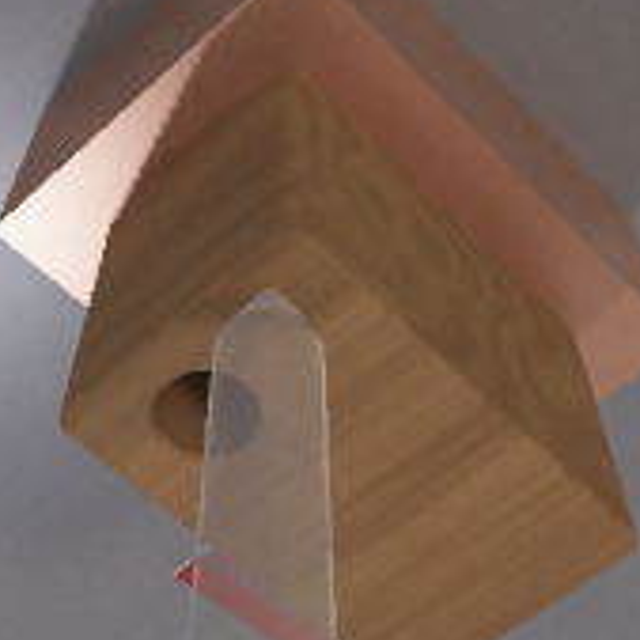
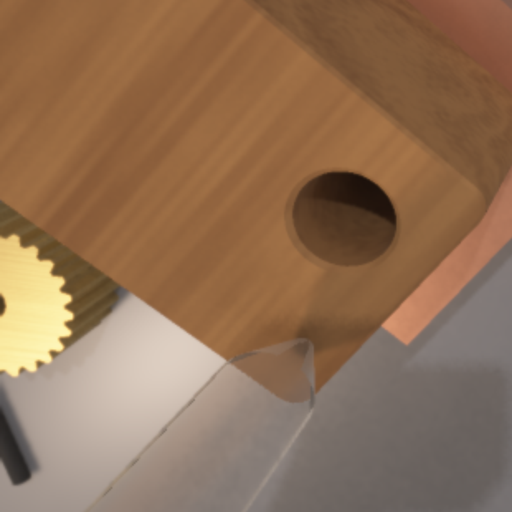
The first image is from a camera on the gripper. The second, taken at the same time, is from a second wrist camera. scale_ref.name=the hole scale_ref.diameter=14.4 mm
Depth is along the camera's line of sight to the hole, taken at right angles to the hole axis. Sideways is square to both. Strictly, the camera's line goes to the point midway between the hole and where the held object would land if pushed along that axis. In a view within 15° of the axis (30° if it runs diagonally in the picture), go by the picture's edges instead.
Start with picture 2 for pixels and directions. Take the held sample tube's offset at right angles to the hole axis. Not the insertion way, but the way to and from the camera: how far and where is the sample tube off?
19.6 mm too far from the camera
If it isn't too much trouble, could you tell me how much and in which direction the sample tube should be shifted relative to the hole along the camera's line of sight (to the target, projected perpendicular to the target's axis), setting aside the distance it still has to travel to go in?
19.6 mm toward the camera
